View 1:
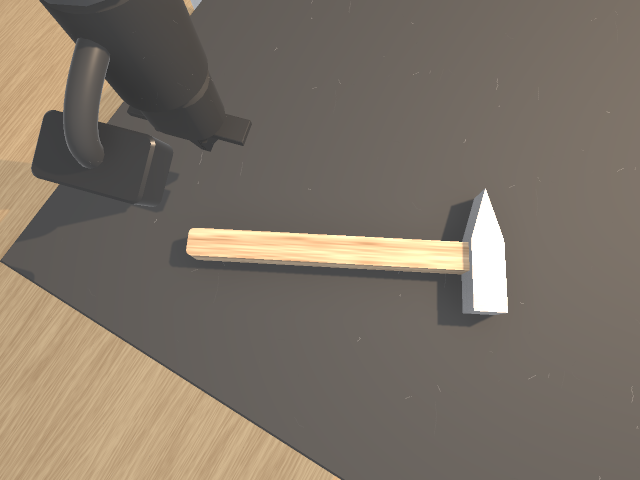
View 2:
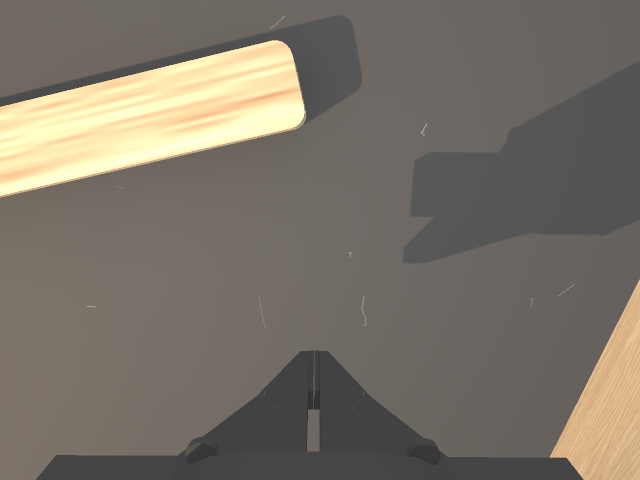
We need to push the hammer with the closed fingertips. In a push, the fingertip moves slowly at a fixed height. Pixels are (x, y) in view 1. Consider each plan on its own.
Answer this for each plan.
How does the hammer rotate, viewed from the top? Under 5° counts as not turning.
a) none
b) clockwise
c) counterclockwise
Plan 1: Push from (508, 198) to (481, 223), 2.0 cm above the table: c
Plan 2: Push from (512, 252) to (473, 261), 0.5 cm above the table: a
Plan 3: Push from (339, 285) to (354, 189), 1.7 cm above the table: b
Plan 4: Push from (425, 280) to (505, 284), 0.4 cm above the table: c
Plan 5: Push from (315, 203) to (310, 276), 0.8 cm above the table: c
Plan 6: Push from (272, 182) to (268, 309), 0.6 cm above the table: c
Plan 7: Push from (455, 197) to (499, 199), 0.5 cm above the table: b
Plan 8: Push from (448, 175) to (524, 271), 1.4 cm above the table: b
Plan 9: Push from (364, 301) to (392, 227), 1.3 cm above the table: b
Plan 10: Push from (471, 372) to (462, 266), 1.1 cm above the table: a
